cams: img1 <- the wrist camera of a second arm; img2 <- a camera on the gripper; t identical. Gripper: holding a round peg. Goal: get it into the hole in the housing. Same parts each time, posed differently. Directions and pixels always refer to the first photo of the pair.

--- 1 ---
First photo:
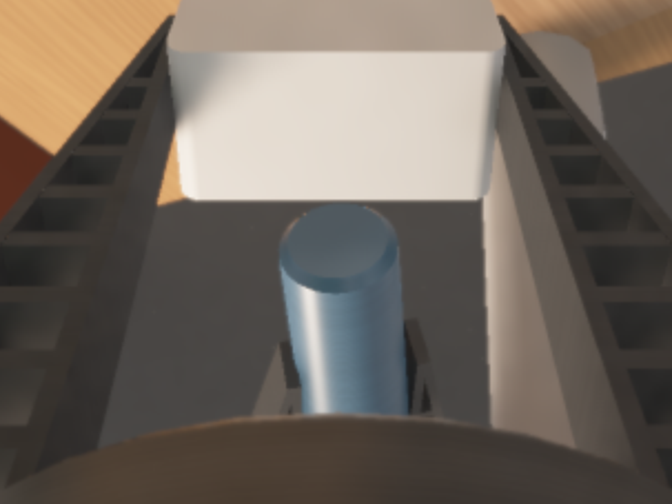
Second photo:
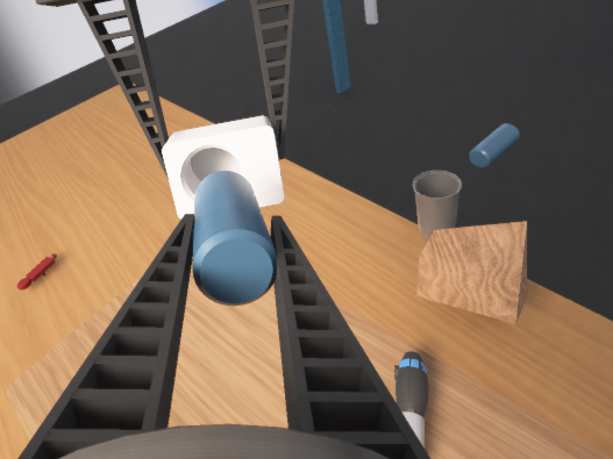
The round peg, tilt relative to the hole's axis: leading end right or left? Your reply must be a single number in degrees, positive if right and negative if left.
-5

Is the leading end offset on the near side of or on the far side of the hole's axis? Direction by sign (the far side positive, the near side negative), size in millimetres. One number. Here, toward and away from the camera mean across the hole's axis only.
+1.5

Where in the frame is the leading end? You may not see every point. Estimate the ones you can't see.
[337, 238]

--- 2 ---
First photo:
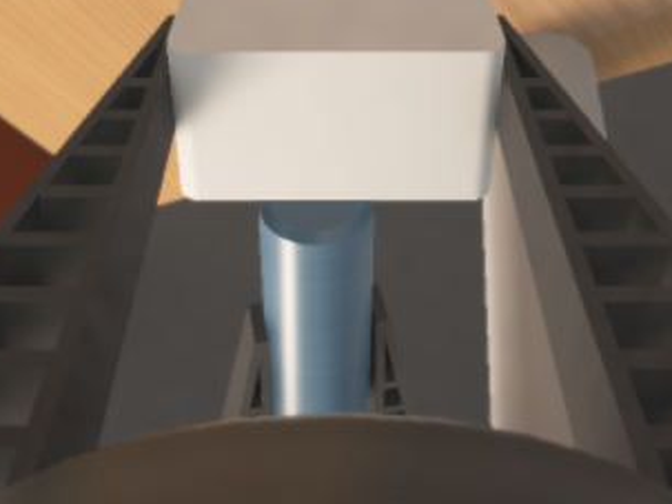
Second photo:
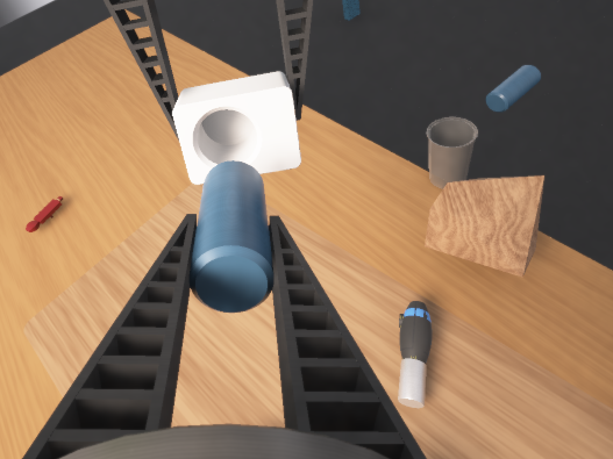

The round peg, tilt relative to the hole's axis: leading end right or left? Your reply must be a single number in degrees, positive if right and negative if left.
0

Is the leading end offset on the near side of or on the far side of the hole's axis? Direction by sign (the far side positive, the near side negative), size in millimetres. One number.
+10.6

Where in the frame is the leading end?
[316, 196]

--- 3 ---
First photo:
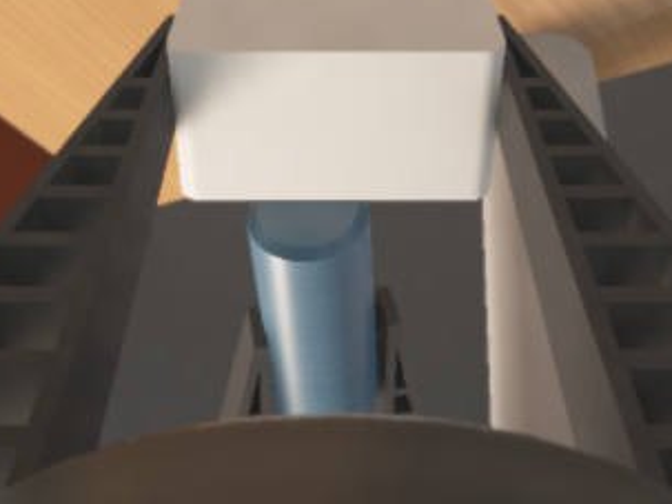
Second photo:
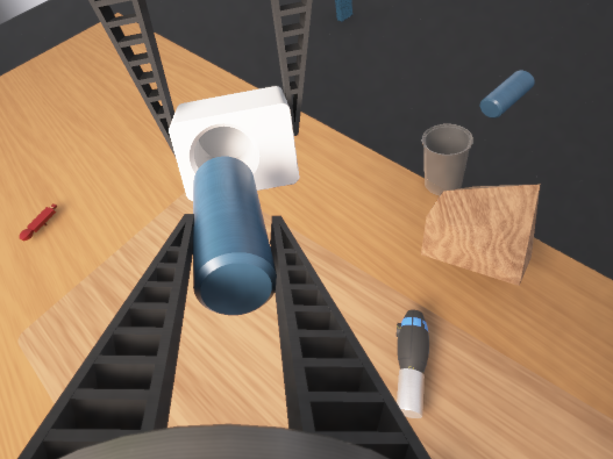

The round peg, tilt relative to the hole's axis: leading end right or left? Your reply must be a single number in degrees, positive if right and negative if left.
-4

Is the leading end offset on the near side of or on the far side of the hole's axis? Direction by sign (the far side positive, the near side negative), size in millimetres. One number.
+2.0

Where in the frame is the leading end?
[307, 205]

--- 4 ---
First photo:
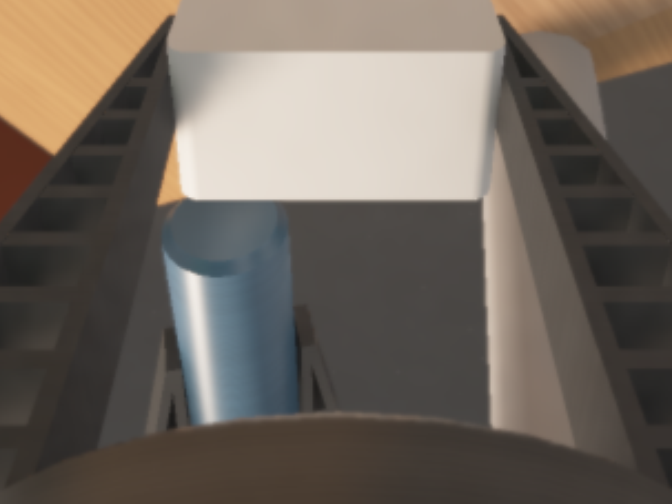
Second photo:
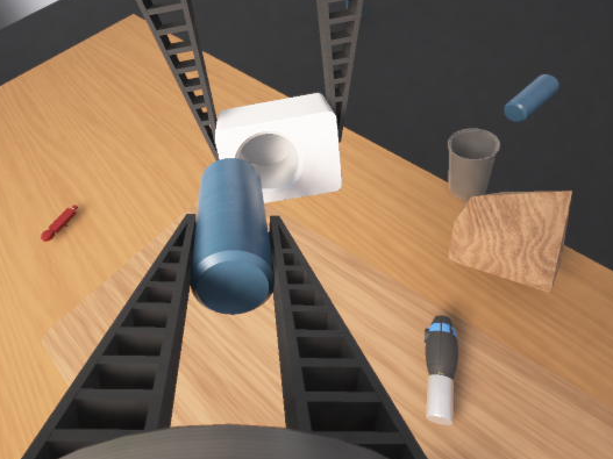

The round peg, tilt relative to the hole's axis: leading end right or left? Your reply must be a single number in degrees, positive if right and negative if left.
-1

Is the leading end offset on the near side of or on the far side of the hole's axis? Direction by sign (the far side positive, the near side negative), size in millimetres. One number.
-1.4

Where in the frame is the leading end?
[224, 219]

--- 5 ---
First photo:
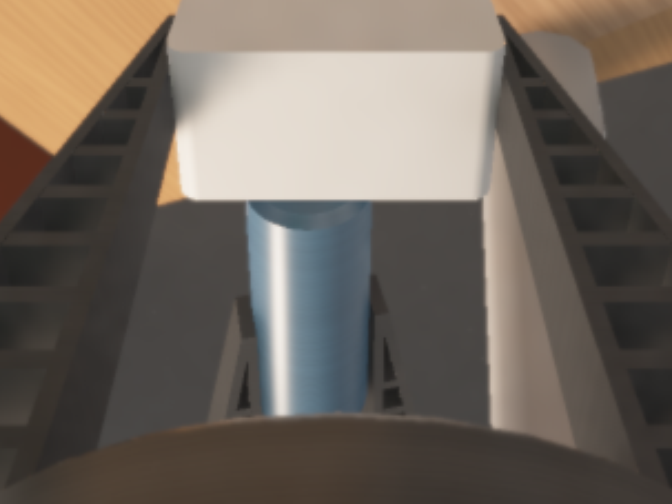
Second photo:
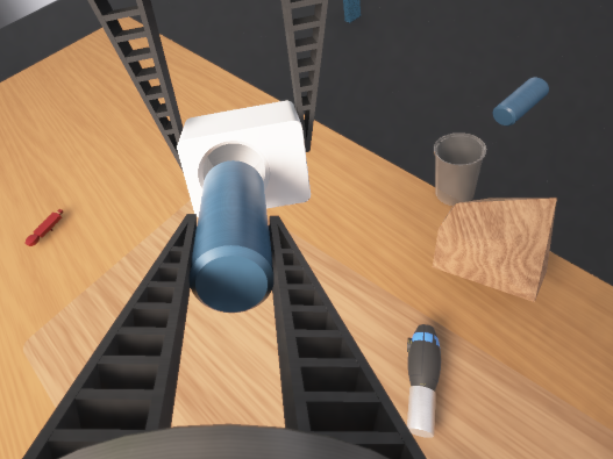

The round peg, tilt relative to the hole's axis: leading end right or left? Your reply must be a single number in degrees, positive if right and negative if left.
0

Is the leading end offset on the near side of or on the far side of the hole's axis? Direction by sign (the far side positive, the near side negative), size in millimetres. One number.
0.0

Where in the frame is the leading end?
[308, 177]
